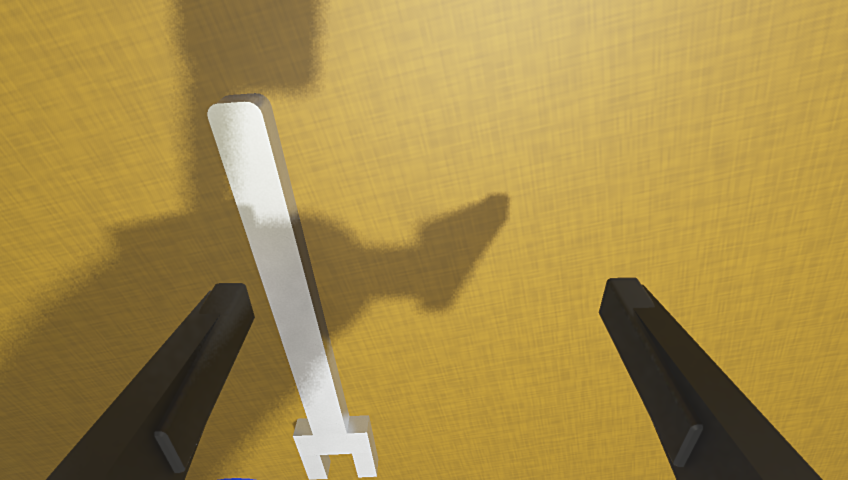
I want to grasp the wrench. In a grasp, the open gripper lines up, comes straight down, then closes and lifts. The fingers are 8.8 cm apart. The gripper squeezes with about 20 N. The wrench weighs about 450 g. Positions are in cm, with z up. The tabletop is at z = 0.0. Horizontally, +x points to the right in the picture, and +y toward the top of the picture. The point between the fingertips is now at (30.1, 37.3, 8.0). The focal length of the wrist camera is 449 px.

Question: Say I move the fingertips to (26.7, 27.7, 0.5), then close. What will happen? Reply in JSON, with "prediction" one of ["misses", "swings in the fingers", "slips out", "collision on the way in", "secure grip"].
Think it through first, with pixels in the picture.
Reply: Open fingertips: (272, 350) and (445, 348)
Their height above the table: 0.5 cm
Way in: clear.
The fingers overlap it by 0.7 cm from their tips.
Width at the pads: 1.8 cm
Once gripped, the pads press on it head-on.
Weight: about 450 g
Center of mass: (310, 351), 0.1 cm horizontally from the middle of where it's gripped
The pads can hold that.
Answer: {"prediction": "secure grip"}

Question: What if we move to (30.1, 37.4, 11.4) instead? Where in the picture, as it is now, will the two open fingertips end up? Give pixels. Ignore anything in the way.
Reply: (190, 418) and (666, 412)

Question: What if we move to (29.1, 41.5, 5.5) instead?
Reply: (210, 103) and (566, 98)
